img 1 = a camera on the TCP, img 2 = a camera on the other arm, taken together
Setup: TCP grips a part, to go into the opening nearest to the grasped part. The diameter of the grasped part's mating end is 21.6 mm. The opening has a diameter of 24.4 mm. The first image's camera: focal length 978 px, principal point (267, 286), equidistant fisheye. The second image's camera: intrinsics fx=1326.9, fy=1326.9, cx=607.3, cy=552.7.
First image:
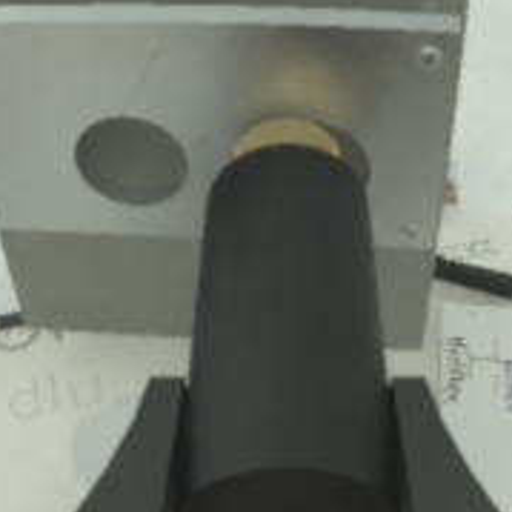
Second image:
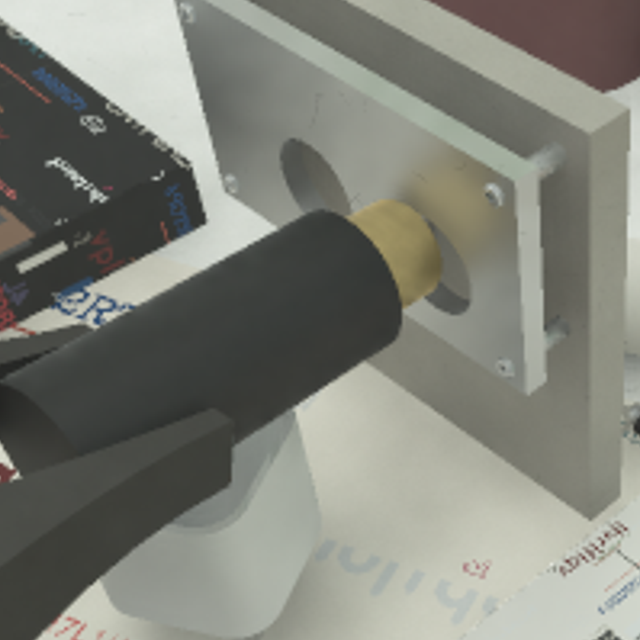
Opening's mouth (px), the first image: (311, 169)
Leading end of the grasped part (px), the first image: (287, 161)
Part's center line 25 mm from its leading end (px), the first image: (287, 238)
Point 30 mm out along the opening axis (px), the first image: (301, 275)
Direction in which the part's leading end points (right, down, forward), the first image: [0.02, -0.65, 0.76]
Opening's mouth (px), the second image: (431, 264)
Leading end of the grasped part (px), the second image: (406, 245)
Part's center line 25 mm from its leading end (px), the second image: (319, 297)
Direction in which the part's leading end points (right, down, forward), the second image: [0.61, -0.55, 0.57]
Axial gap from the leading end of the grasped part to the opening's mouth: 2.3 mm
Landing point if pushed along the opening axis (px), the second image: (414, 240)
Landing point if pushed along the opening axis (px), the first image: (288, 154)
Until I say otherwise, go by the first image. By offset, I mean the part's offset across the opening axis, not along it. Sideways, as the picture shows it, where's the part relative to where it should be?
Too far left
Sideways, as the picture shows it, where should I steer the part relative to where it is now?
Further right
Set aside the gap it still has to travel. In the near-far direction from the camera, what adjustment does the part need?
Move it farther from the camera.
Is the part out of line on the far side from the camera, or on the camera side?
On the camera side, 3.4 mm.
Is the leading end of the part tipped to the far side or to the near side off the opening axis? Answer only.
Far side
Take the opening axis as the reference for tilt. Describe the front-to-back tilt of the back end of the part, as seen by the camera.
Leaning toward the camera
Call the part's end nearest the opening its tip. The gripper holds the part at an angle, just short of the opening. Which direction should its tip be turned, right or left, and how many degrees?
Right, 4 degrees
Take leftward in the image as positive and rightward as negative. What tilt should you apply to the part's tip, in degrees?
-4°
